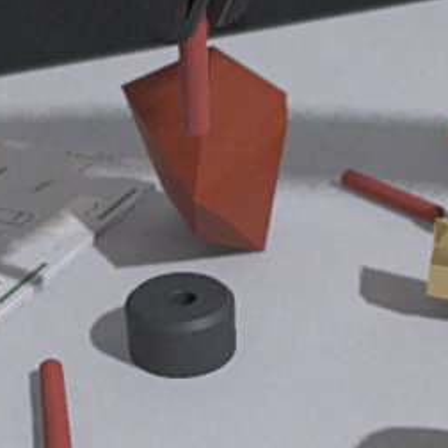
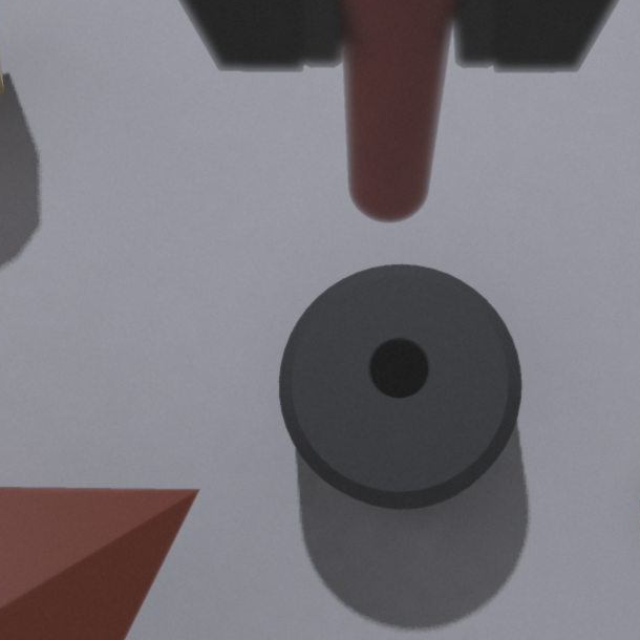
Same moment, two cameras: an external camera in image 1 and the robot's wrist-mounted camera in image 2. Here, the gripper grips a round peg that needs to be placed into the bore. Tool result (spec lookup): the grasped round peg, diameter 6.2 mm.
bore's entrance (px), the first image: (183, 297)
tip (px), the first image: (195, 130)
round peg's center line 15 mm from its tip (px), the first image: (193, 66)
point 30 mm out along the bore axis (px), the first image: (176, 189)
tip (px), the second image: (388, 186)
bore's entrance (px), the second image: (399, 368)
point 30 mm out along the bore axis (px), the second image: (392, 323)
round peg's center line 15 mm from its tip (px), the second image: (392, 104)
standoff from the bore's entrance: 46.7 mm
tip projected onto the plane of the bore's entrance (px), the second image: (400, 301)
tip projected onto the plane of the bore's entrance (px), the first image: (204, 308)

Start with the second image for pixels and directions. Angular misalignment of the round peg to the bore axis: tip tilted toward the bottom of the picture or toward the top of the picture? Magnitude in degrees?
4° down

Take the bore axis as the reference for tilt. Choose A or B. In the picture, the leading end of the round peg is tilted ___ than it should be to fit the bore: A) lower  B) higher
A

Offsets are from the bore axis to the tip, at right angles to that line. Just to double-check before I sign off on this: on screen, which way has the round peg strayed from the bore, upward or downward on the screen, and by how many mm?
Upward, 7.8 mm

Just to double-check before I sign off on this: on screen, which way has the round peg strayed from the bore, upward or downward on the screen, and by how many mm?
Upward, 7.8 mm

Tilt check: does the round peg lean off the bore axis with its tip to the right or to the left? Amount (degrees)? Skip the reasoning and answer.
3° left
